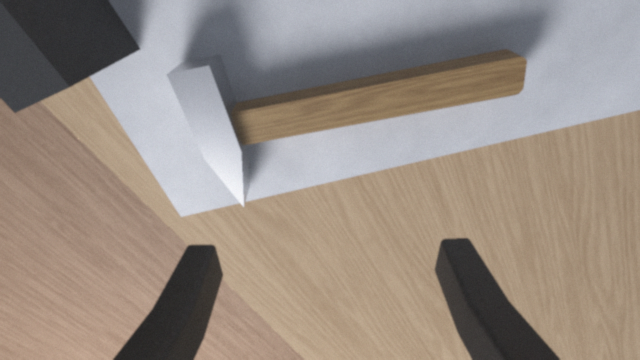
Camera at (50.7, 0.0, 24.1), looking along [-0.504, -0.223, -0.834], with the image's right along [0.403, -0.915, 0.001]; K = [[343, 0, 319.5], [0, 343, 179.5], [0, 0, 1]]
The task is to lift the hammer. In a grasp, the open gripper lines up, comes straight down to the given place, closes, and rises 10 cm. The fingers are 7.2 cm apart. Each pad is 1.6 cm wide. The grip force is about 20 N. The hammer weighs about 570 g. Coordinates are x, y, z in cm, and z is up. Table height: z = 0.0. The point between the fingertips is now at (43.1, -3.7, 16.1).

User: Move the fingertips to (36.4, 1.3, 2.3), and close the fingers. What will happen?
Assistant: It's held firmly, and lifts cleanly.

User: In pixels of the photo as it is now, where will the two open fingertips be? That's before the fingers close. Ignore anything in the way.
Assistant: (175, 159) and (273, 157)

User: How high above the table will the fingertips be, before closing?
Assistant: 2.3 cm

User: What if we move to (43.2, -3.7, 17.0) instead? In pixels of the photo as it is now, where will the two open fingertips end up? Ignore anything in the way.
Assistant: (213, 281) and (448, 276)

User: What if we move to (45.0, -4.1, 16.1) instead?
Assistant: (247, 224) and (484, 218)
